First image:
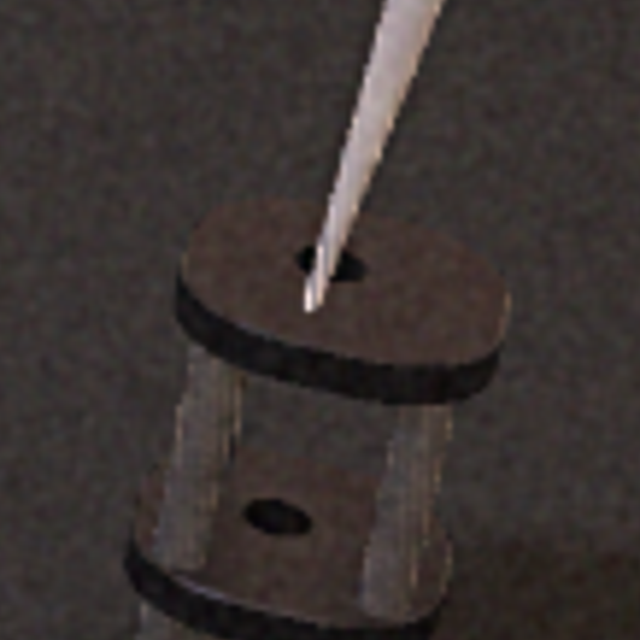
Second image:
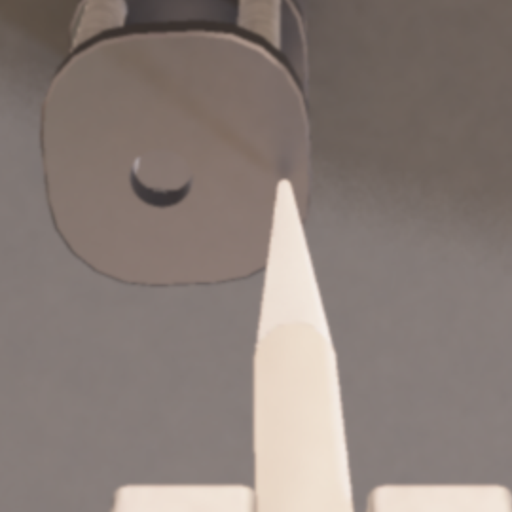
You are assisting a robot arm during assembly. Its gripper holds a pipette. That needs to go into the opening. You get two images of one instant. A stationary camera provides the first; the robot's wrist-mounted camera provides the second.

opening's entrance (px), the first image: [330, 264]
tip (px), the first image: [309, 308]
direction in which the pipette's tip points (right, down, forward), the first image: [-0.22, 0.87, 0.44]
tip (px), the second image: [284, 186]
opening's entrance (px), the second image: [161, 178]
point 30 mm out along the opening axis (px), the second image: [142, 296]
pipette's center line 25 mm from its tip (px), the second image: [288, 258]
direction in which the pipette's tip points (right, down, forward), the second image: [0.00, -0.30, 0.95]
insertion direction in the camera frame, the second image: [0.02, -0.40, 0.92]
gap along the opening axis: 2.0 mm
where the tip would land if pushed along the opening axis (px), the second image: [284, 179]
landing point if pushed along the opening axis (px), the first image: [305, 327]
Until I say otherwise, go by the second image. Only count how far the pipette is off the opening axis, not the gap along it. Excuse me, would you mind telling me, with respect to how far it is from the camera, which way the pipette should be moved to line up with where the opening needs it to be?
Farther from the camera
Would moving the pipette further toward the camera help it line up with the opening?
No
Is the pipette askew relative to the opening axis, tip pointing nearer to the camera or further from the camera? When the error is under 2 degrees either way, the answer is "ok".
further
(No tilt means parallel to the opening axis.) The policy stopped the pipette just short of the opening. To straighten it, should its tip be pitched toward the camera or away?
Its tip should be pitched toward the camera.
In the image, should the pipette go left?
Yes
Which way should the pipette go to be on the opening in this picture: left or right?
left
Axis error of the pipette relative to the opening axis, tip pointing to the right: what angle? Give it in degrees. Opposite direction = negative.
-1
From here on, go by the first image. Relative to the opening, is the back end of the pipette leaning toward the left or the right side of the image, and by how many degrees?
Toward the right side, 6 degrees
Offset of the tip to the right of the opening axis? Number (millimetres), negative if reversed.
-1.1
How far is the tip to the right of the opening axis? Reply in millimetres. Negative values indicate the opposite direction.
-1.1
